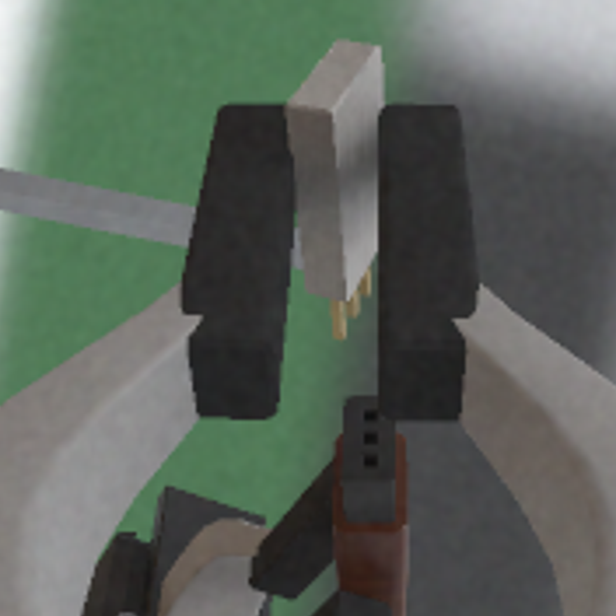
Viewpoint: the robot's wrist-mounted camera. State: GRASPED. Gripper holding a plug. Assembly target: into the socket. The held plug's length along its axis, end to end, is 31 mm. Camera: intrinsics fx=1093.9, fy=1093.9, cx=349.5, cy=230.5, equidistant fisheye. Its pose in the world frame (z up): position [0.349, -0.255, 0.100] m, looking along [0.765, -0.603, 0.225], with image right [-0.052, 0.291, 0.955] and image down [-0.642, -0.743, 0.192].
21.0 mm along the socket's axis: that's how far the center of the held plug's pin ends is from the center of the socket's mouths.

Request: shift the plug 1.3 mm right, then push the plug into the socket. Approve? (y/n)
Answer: No. Twist the plug 21° counterclockwise, as seen from its tail end. Then make that move, and push it straight in.
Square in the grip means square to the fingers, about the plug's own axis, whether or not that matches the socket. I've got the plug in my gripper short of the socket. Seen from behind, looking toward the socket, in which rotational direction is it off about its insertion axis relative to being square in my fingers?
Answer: Clockwise
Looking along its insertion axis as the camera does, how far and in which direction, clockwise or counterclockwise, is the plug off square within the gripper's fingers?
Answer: It's 21° clockwise off square in the fingers.
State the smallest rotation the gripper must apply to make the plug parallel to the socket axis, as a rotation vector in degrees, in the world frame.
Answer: [1, 0, -1]
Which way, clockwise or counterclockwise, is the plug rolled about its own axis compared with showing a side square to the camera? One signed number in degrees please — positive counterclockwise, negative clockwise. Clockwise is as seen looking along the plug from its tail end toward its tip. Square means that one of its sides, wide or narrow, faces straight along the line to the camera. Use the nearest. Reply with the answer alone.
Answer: -25
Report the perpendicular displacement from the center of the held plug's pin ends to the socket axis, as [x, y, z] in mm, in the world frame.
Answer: [-0.1, 0.4, 1.3]
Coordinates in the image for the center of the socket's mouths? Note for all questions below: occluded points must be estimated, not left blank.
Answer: (369, 437)
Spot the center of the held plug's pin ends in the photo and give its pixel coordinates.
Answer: (352, 313)
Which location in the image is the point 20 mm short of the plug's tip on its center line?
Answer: (341, 166)
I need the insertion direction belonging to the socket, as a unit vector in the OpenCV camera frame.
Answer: [0.03, 0.76, 0.64]
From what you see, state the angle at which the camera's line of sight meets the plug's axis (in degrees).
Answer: 44
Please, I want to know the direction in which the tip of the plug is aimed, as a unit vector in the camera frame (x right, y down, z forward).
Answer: [0.05, 0.75, 0.66]
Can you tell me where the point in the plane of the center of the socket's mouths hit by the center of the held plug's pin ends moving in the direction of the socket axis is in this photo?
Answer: (357, 437)
